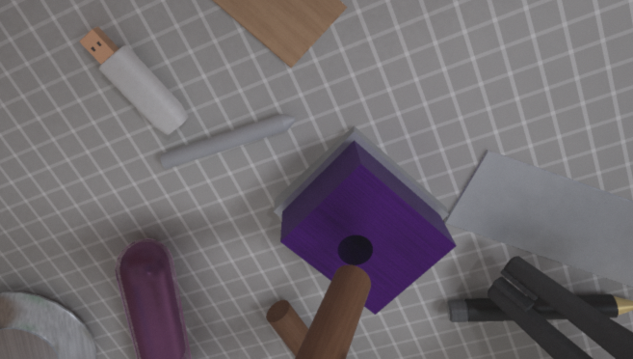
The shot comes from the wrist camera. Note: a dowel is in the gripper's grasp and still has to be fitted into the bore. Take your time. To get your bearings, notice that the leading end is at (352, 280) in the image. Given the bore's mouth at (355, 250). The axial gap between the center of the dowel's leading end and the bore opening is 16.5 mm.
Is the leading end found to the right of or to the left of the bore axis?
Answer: left

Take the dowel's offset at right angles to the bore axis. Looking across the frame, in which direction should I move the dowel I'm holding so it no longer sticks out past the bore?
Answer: To the right.

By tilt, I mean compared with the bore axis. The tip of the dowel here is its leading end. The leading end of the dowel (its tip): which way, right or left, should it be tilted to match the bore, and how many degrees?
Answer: Left, 20.3°

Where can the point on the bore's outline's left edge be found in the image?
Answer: (337, 253)

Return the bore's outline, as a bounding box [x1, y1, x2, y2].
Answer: [337, 234, 372, 265]

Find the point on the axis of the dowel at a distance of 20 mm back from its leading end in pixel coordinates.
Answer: (337, 318)

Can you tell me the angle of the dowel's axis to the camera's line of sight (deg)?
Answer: 40.2°

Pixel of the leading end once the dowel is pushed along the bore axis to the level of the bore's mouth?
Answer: (348, 254)

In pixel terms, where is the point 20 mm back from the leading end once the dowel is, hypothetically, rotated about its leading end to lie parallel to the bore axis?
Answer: (358, 319)

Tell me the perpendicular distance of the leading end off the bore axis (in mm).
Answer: 3.4 mm
